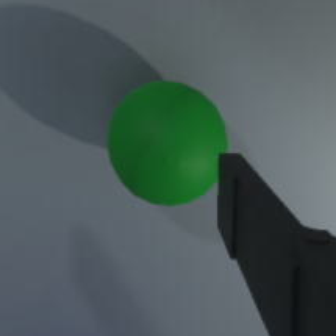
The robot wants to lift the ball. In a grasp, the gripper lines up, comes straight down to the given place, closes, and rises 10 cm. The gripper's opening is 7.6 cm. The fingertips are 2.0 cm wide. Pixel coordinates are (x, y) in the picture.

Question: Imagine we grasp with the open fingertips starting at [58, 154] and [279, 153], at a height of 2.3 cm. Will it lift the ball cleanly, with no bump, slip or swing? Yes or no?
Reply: Yes
